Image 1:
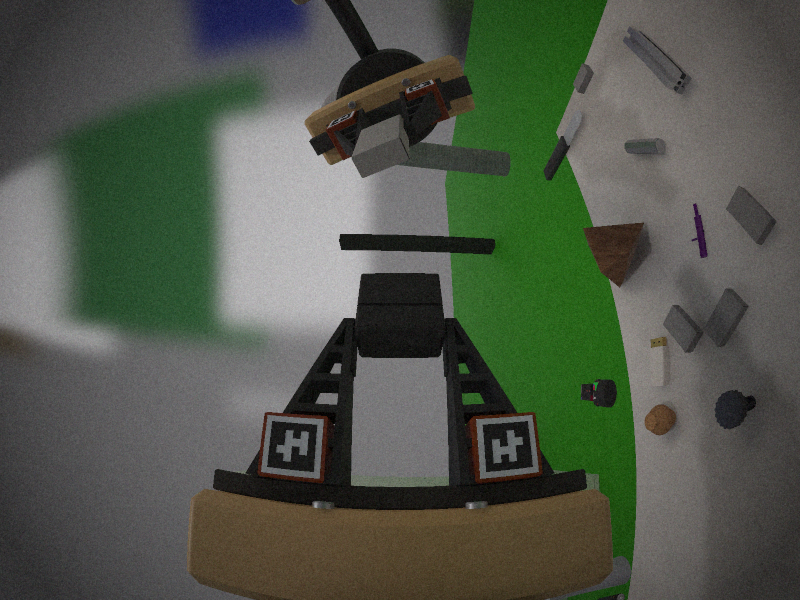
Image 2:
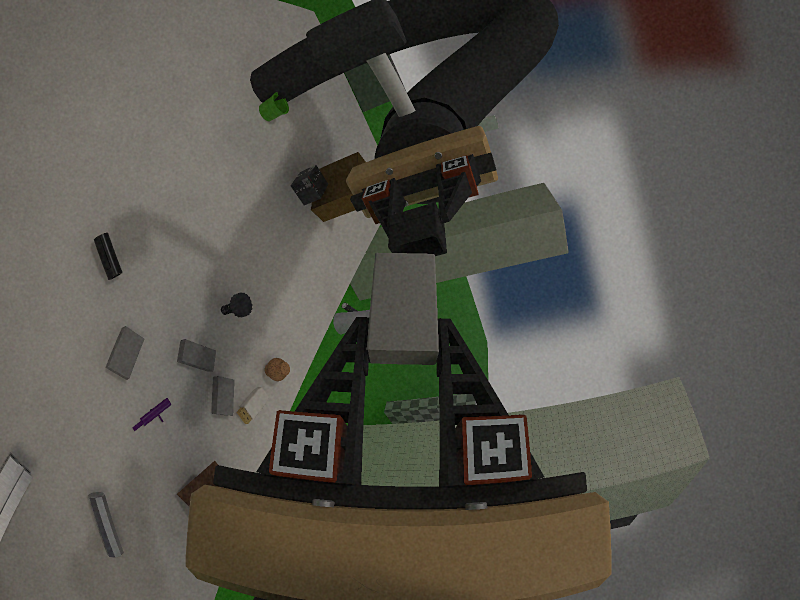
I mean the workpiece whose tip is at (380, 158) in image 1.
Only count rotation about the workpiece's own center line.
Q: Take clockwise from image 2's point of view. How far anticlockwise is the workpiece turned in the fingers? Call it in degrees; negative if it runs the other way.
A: 0
